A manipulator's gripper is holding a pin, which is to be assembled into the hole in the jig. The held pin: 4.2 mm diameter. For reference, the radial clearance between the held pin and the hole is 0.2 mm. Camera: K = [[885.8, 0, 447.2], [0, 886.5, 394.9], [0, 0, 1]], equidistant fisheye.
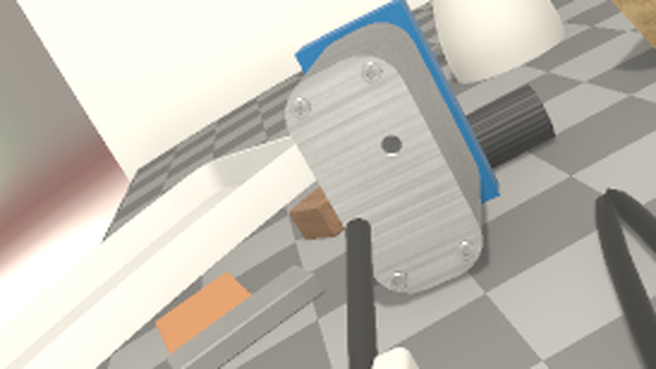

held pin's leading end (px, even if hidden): (358, 227)
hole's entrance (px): (391, 145)
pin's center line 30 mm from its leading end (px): (362, 356)
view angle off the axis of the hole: 17.6°
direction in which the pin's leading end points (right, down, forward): [-0.10, -0.74, 0.67]

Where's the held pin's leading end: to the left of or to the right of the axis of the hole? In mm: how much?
left, 2 mm

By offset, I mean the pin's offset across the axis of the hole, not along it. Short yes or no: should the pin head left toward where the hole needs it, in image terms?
No

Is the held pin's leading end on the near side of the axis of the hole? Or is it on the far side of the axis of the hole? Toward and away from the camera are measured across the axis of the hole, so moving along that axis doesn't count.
near side

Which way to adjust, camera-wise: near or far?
Far.

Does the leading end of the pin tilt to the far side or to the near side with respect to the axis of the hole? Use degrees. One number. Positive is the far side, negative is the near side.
-12.2

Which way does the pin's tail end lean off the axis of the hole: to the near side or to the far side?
far side

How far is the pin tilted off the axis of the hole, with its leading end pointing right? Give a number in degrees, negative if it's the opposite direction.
-10.2
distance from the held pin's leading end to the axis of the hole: 6 mm
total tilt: 15.9°
